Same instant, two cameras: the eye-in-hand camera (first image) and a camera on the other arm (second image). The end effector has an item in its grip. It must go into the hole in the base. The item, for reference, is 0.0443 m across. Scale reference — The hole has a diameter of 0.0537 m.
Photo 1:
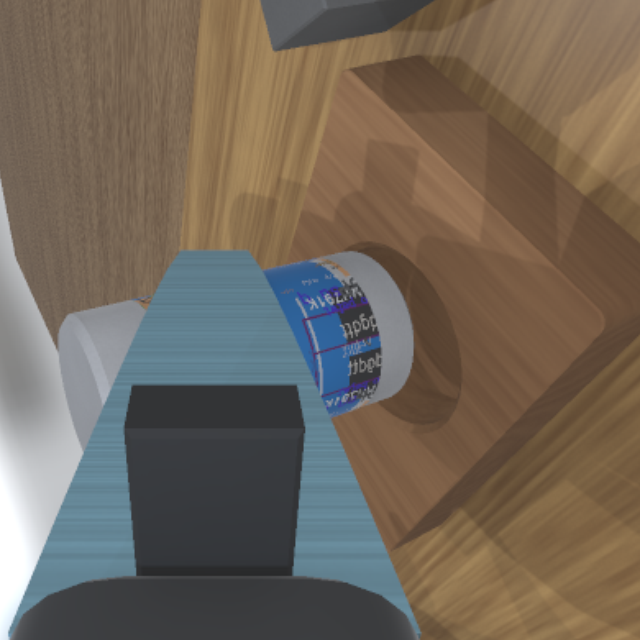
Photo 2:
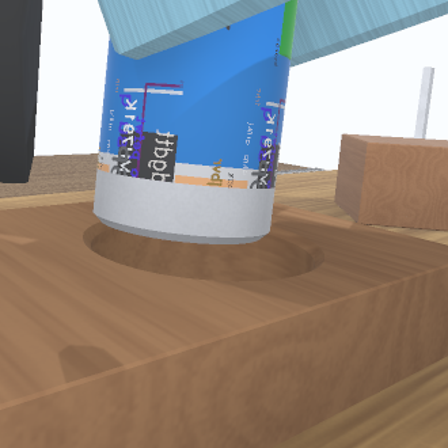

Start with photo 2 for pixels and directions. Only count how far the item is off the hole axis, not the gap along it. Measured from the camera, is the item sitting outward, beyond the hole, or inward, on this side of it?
Outward
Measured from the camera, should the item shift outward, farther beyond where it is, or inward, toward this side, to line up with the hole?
Inward
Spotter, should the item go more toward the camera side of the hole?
Yes
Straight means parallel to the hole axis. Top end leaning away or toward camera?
away
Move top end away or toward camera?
toward
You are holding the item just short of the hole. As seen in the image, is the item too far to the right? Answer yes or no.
No
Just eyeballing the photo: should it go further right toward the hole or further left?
It should go further right.
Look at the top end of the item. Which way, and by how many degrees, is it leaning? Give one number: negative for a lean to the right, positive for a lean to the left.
-2°
